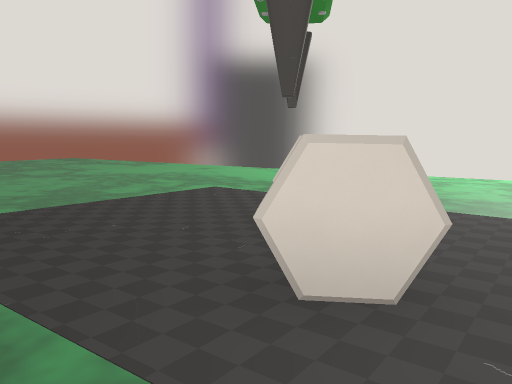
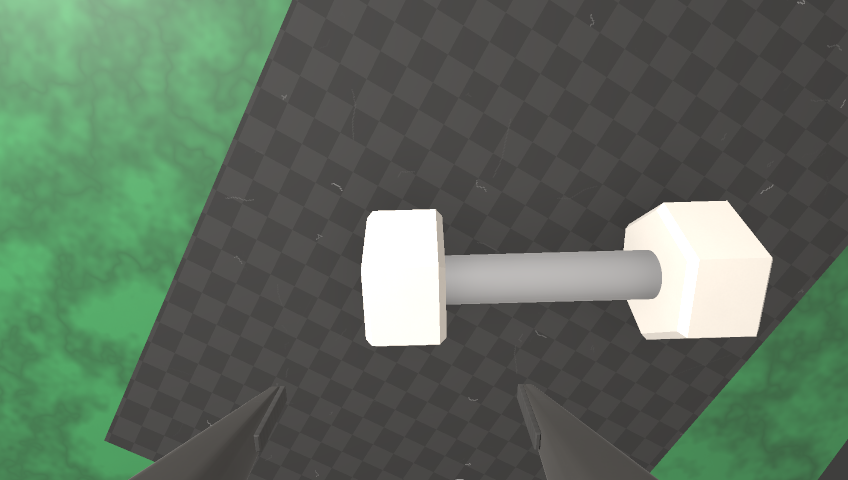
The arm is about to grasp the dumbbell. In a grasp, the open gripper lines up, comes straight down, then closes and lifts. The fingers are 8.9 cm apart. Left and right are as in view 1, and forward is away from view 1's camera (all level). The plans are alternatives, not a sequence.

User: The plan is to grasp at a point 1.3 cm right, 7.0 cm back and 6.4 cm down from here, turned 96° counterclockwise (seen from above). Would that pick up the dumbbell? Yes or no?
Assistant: Yes

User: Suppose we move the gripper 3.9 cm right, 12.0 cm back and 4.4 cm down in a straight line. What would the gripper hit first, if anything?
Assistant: The dumbbell
